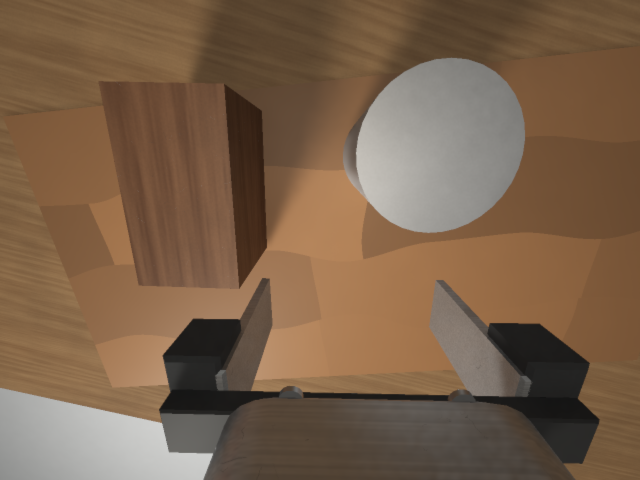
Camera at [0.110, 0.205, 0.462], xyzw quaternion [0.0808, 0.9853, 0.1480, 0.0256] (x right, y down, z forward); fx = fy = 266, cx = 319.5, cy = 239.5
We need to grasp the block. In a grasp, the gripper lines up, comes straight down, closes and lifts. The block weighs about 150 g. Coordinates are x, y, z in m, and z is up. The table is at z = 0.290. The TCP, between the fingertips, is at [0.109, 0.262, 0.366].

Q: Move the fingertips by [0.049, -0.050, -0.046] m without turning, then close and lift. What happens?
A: A finger hits the block on the way in.
